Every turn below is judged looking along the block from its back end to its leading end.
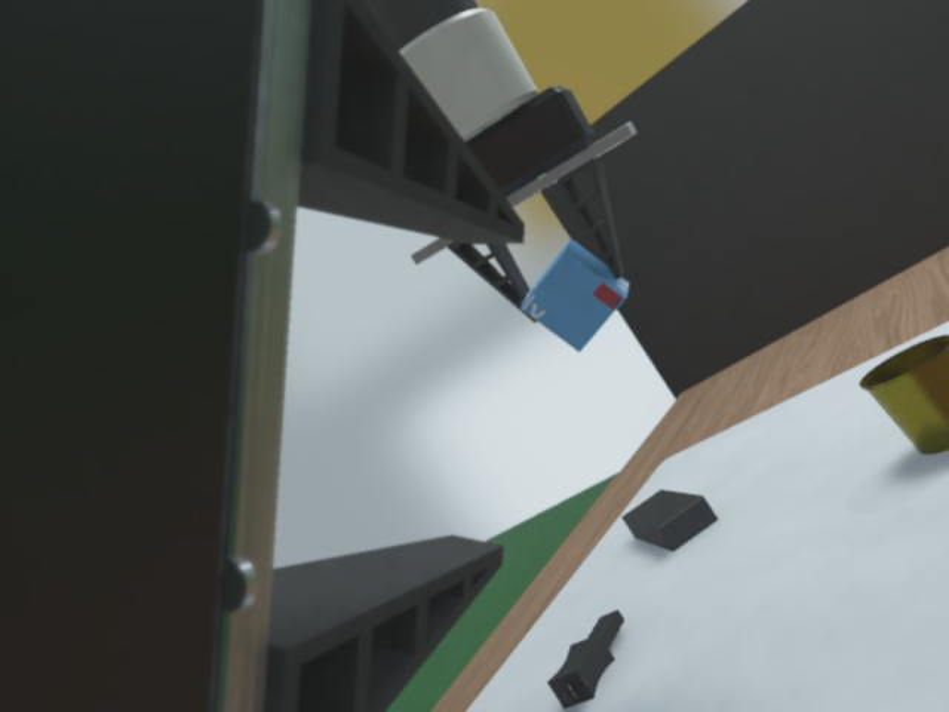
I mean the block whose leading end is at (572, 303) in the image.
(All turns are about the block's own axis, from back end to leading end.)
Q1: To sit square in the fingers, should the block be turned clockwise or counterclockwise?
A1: Counterclockwise
